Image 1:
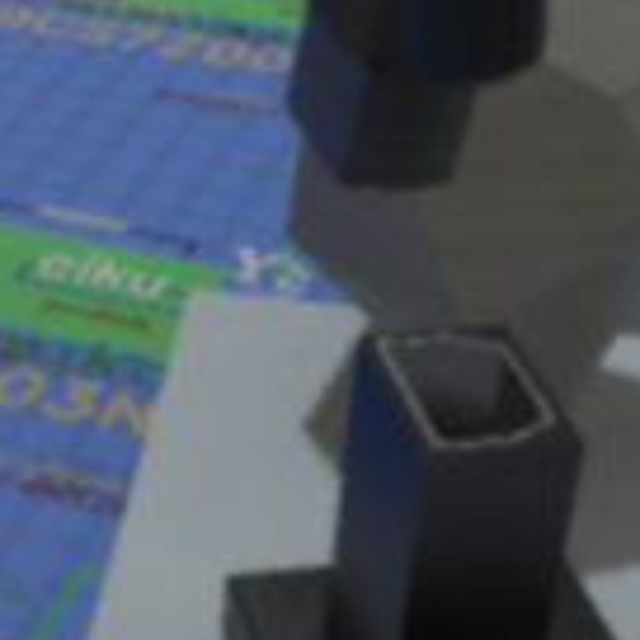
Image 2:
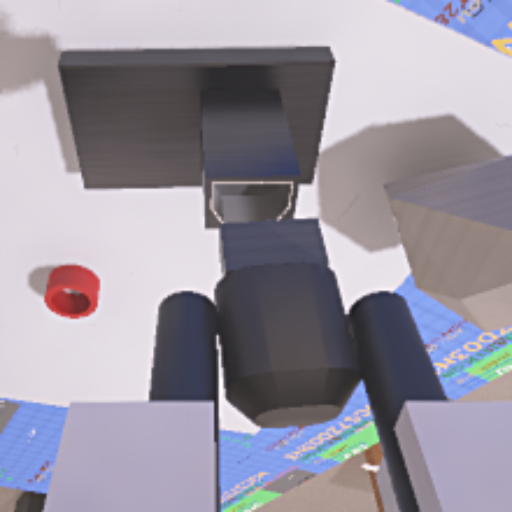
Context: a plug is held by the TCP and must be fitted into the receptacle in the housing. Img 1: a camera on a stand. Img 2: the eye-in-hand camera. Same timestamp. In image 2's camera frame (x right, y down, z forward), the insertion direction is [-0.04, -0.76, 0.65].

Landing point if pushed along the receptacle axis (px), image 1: (340, 401)
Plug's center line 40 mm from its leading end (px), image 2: (293, 394)
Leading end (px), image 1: (369, 150)
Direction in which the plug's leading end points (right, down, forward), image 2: [-0.09, -0.85, 0.52]
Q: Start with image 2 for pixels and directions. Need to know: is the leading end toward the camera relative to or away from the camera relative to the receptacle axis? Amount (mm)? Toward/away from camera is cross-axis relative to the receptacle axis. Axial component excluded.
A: Toward, 16.3 mm
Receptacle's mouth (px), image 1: (467, 387)
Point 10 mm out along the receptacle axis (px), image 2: (253, 225)
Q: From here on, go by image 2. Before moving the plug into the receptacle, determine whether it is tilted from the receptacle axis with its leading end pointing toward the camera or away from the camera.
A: Toward
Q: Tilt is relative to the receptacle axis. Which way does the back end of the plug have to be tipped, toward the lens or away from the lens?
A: Toward the lens
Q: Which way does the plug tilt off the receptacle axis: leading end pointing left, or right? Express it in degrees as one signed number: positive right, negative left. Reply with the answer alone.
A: -1.0
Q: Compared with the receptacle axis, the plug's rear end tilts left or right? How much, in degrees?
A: Right, 1.0 degrees
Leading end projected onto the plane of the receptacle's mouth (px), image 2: (252, 157)
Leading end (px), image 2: (265, 239)
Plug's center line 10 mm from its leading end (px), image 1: (391, 67)
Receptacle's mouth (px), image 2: (250, 203)
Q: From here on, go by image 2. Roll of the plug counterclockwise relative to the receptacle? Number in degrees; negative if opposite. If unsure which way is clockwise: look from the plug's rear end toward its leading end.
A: 0.0
